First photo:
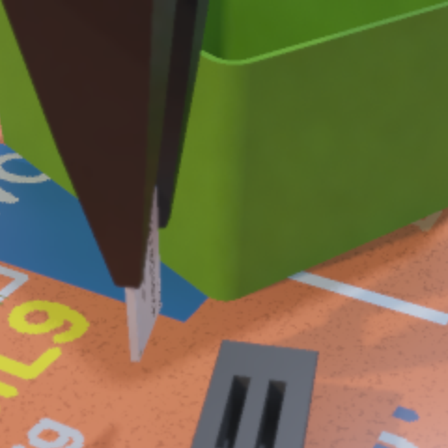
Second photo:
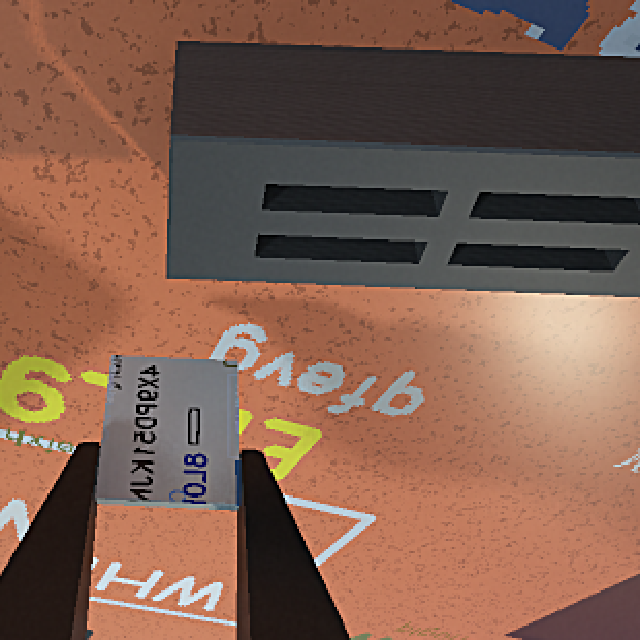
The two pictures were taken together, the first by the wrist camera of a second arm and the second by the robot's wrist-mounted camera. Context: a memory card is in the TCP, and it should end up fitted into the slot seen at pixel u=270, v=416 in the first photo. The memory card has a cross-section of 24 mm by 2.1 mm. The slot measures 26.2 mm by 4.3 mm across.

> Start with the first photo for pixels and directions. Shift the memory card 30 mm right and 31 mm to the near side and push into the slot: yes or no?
Yes. It's already straight, so go ahead.
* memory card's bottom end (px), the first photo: [146, 333]
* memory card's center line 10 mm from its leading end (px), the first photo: [144, 298]
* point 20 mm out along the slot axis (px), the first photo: [278, 343]
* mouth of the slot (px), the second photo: [353, 200]
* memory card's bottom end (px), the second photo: [174, 361]
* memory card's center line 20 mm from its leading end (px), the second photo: [170, 446]
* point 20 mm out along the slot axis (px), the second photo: [368, 295]
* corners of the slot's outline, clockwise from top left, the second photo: [266, 183], [448, 190], [438, 216], [261, 209]
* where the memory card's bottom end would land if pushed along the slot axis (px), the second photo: [174, 360]
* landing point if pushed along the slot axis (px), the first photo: [146, 333]
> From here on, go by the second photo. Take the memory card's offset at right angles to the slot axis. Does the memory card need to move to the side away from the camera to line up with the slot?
No
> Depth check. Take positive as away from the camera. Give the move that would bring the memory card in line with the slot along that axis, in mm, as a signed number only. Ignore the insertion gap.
-31
